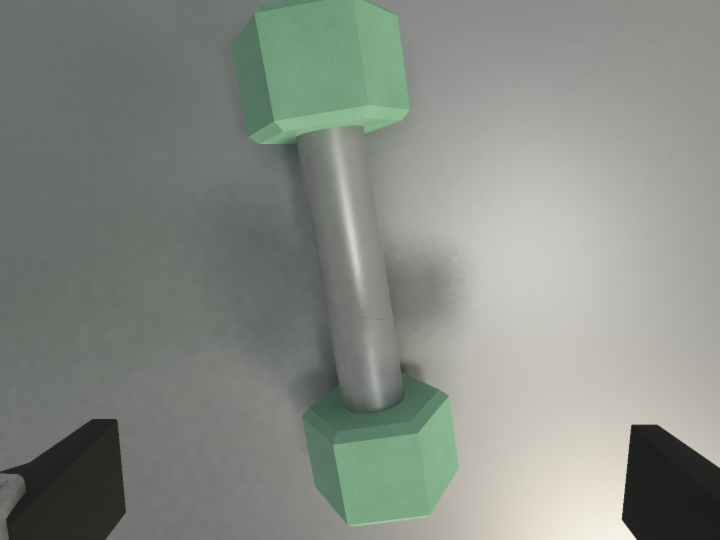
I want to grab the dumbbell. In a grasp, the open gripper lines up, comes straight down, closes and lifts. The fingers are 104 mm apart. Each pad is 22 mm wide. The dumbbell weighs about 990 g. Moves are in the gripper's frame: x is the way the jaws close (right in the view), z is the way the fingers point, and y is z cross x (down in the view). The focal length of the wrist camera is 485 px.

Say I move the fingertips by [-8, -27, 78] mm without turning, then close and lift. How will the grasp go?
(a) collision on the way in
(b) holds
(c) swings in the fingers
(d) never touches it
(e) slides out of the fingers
e

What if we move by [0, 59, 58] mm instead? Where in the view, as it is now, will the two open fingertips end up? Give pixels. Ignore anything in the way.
[221, 528] and [522, 533]
